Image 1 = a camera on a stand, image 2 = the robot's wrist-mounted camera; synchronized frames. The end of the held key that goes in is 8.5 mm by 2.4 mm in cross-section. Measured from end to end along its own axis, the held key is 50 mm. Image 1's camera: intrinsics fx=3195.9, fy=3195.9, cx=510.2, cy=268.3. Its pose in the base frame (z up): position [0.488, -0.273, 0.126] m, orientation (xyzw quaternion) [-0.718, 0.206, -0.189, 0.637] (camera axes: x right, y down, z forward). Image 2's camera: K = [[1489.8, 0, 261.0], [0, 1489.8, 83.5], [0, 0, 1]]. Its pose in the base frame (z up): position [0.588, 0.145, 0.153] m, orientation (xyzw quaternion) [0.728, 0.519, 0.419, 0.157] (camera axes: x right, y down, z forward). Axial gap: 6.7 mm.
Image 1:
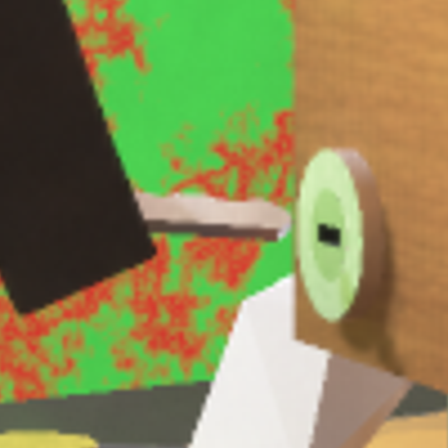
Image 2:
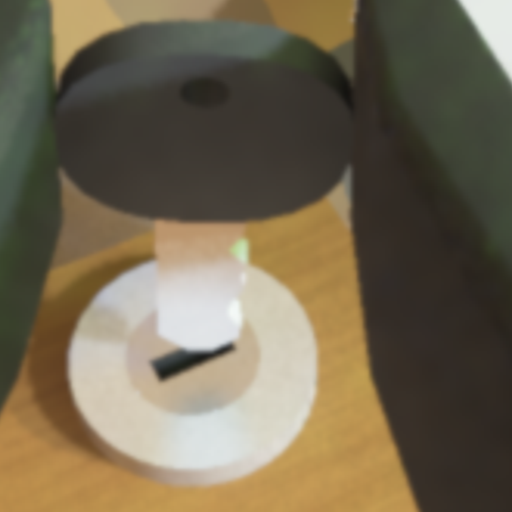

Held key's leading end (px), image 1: (288, 221)
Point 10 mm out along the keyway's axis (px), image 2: (189, 303)
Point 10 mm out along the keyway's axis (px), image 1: (268, 237)
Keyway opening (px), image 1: (328, 235)
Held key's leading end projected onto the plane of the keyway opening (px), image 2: (202, 372)
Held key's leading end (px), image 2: (200, 338)
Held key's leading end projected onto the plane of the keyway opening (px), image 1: (328, 220)
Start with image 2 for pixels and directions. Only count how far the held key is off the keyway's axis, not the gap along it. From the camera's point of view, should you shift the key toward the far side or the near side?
The far side
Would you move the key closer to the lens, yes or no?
No
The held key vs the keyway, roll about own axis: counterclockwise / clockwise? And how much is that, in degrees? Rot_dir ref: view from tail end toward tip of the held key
Clockwise, 27°
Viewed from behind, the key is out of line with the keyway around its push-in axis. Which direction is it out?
Clockwise
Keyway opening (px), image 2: (193, 355)
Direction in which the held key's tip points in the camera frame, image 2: [-0.04, 0.60, 0.80]
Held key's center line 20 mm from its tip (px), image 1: (166, 212)
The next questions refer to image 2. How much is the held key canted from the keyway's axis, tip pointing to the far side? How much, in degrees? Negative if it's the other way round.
6
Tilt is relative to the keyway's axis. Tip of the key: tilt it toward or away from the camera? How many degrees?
Toward, 6°
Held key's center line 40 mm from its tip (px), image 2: (204, 113)
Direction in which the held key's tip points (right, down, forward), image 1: [0.90, 0.06, 0.44]
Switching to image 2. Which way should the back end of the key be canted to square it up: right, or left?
It should be canted left.
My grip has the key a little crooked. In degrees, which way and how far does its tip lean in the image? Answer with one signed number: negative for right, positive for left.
2°
